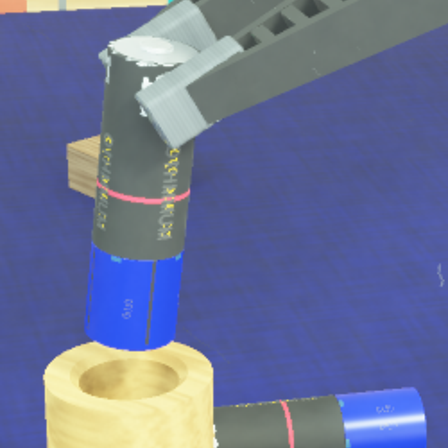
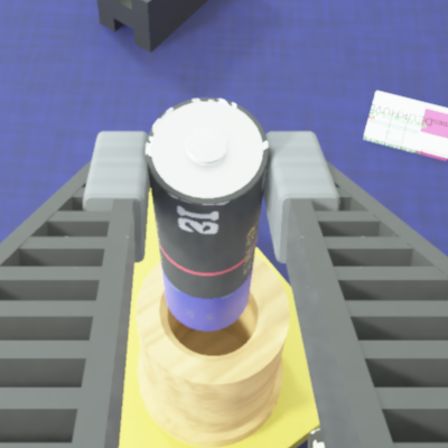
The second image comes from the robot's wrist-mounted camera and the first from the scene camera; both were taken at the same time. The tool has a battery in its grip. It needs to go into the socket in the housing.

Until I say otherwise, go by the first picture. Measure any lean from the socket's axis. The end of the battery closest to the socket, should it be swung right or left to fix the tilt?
It should be swung right.
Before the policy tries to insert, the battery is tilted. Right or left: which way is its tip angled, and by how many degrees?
Left, 6 degrees
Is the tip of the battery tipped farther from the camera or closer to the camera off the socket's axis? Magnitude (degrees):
Closer, 1°
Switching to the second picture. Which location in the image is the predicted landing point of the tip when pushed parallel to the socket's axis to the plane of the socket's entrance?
(206, 309)
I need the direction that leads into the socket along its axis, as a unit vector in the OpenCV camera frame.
[0.01, 0.59, 0.80]
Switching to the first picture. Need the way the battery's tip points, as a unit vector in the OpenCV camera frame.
[-0.17, 0.91, 0.39]
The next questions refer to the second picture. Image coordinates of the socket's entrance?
(212, 309)
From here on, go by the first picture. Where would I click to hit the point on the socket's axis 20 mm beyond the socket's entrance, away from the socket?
(126, 297)
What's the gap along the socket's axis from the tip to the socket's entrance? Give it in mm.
11 mm
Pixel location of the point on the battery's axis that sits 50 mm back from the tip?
(148, 134)
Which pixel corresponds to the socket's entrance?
(129, 373)
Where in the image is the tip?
(129, 332)
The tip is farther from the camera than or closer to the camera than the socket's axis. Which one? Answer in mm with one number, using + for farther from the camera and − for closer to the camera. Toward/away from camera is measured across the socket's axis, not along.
-2
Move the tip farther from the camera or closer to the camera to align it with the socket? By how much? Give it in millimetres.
Farther, 2 mm
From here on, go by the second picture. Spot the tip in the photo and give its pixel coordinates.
(207, 289)
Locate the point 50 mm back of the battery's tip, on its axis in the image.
(207, 200)
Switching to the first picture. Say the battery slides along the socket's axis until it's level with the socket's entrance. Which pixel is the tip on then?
(131, 376)
